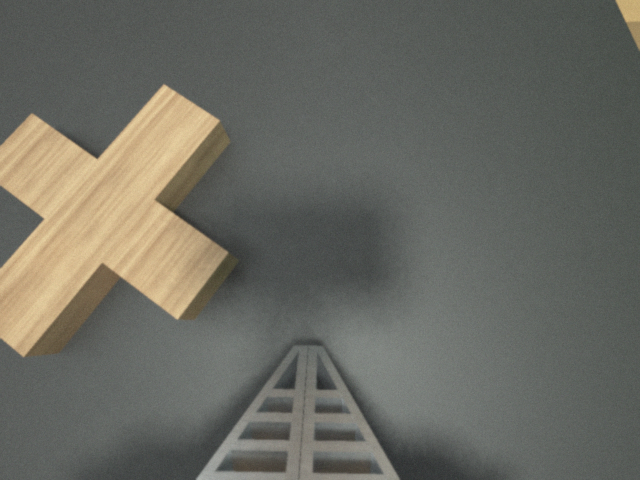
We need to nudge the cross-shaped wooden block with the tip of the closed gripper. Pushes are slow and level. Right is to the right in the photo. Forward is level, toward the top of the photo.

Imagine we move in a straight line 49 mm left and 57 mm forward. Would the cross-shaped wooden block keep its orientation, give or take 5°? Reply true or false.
false

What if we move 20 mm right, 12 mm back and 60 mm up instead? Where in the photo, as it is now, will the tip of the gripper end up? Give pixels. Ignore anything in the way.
(419, 474)

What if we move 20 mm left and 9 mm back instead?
(243, 386)

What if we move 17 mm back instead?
(308, 414)

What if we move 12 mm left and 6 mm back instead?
(269, 378)
